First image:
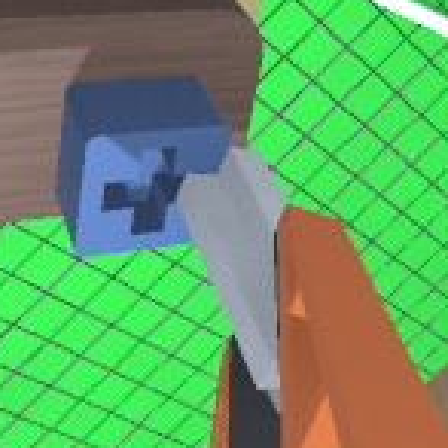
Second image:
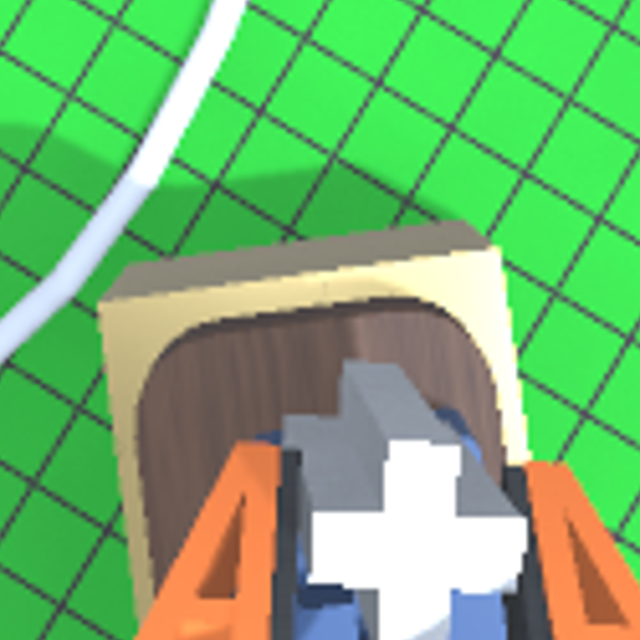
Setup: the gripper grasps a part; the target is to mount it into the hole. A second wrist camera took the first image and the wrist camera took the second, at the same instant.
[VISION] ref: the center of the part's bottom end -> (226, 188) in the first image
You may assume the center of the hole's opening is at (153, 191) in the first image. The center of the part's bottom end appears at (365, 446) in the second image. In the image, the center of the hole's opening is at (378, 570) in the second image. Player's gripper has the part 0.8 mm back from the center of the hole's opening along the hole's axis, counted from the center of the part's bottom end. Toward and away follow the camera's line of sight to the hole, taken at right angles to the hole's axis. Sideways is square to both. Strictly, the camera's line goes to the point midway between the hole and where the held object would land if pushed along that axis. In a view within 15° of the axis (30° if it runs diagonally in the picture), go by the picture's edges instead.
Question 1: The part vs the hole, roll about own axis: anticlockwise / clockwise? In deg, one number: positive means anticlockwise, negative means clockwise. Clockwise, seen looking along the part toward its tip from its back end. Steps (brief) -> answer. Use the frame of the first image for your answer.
Across its tip, its midline runs from (181, 185) to (269, 190)
Matched to the hole, that would run from (178, 193) to (272, 183)
So it's rolled about 11° clockwise
Answer: -11

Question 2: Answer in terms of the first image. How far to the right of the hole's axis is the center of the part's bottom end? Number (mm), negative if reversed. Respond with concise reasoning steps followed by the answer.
Tip at (226, 188), hole at (153, 191)
Gap along the axis ≈ 0.8 mm
Pushed straight in, it lands at (224, 185)
Its miss has a component of 66.4 px to the right
Scale that way ≈ 5.0 px/mm
Offset = 66.4 / 5.0 = 13.3 mm
Answer: 13.3

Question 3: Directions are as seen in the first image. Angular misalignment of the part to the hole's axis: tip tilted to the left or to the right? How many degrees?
2° right

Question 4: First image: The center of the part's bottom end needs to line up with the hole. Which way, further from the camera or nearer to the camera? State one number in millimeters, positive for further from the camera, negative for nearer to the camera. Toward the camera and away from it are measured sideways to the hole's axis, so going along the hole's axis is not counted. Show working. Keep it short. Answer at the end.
The first image: tip at (226, 188), hole at (153, 191)
The second image: tip at (365, 446), hole at (378, 570)
Let g be the gap along the axis, d the offset away from the first image's camera, and s the offset to the right in the first image
s ≈ 13.3 mm
In the first image it looks 5.9 mm out along the axis: 0.69 g + 0.72 d - 0.04 s = 5.9
In the second image it looks 1.2 mm across the axis (right is positive): 0.89 d - 0.45 s = 1.2
Solving: g = 0.9 mm, d = 8.1 mm
Answer: -8.1
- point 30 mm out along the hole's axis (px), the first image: (204, 302)
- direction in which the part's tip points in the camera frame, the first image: [-0.32, -0.50, 0.80]
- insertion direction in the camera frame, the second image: [0.01, 0.07, 1.00]
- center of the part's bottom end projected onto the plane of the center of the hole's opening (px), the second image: (364, 444)
